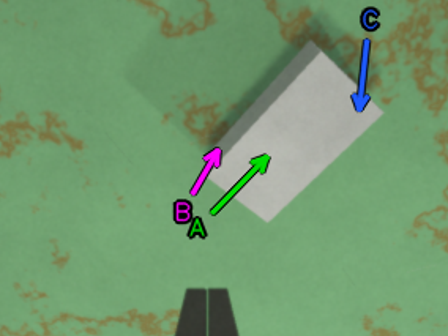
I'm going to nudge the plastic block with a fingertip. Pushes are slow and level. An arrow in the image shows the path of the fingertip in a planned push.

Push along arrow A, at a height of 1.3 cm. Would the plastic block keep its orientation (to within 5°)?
Yes
